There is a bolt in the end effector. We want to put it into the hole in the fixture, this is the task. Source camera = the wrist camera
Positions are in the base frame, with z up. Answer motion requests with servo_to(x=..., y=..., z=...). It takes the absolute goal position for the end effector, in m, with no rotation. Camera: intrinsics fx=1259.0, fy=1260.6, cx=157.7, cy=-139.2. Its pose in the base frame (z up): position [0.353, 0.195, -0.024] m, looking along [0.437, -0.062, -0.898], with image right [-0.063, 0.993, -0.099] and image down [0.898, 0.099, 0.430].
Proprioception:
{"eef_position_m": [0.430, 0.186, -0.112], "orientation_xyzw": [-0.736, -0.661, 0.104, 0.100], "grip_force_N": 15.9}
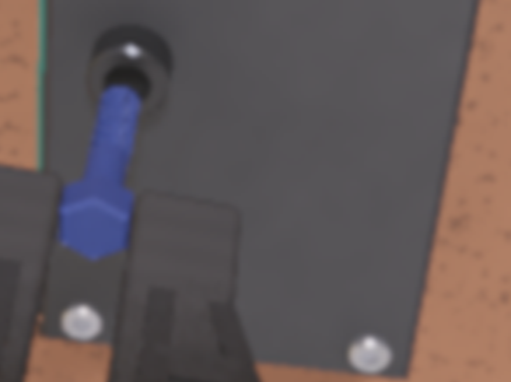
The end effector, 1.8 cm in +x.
servo_to(x=0.448, y=0.186, z=-0.112)
